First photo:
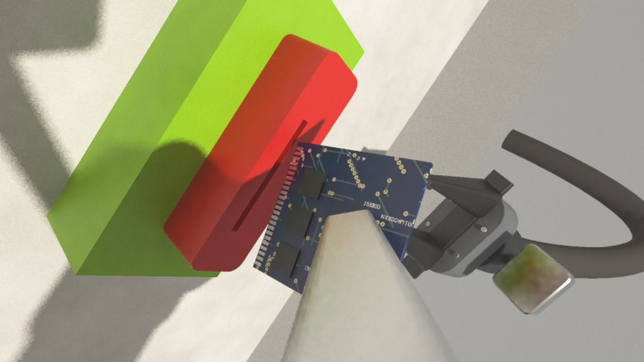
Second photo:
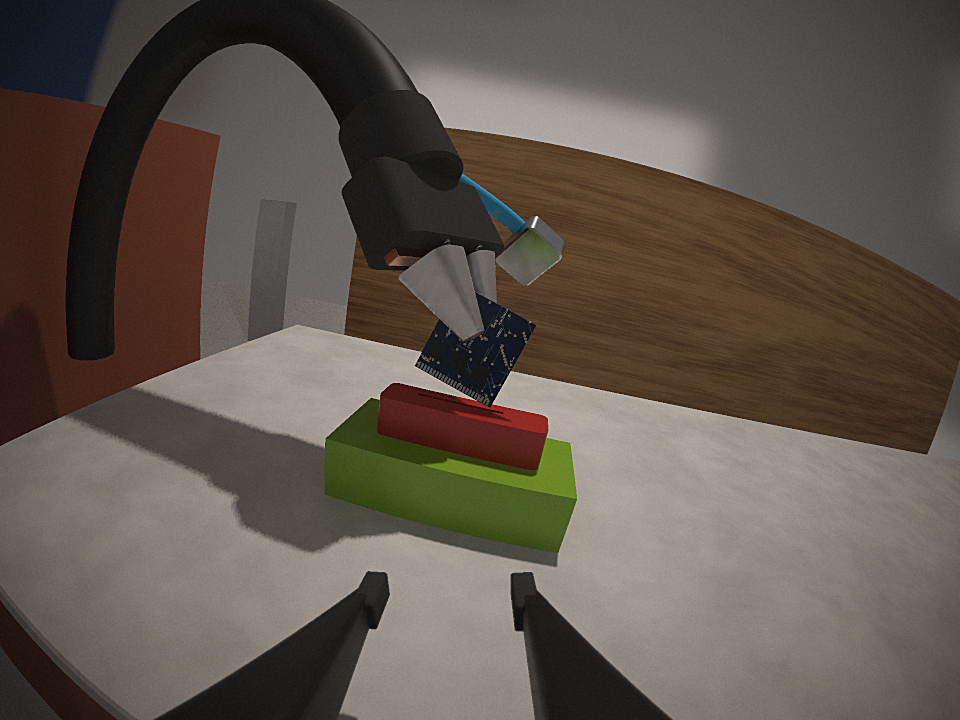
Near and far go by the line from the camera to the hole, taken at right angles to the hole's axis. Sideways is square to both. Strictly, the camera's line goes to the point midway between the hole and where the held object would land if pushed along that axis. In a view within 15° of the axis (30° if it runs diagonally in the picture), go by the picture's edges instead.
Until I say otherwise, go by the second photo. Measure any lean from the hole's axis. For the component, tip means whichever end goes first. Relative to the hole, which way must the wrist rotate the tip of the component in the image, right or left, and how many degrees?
Right, 18.2 degrees
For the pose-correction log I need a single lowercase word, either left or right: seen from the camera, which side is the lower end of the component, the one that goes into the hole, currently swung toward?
left
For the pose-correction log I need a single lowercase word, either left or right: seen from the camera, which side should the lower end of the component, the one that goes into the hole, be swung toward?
right
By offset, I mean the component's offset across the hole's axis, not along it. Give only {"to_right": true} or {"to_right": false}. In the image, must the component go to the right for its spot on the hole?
{"to_right": true}
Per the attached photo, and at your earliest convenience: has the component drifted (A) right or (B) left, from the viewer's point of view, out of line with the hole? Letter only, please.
B
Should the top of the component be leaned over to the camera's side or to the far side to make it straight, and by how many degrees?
To the camera's side, 7.4 degrees.
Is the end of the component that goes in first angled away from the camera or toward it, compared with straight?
toward
